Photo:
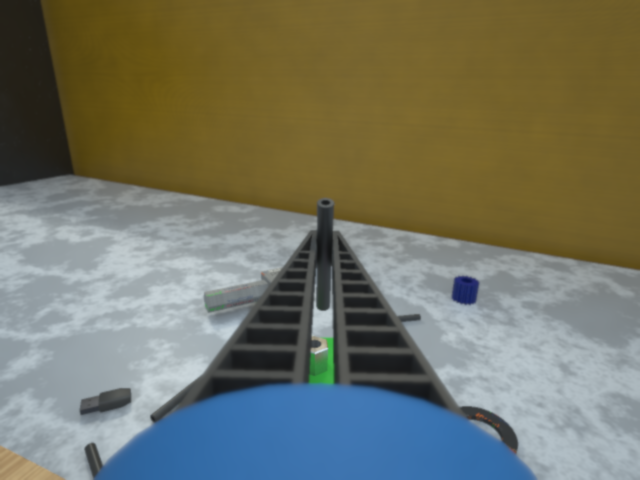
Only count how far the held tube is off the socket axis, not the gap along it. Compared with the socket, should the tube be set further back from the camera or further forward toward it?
Further forward

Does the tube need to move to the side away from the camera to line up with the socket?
No

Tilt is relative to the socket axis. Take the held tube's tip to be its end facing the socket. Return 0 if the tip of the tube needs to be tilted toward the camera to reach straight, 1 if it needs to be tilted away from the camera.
0

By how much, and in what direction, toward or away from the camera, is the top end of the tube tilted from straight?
19° toward the camera

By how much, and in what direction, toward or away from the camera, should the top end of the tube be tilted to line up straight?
19° away from the camera

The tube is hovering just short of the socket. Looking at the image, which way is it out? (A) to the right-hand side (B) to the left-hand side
A

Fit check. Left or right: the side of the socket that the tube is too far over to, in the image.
Right

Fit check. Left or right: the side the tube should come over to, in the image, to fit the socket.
Left
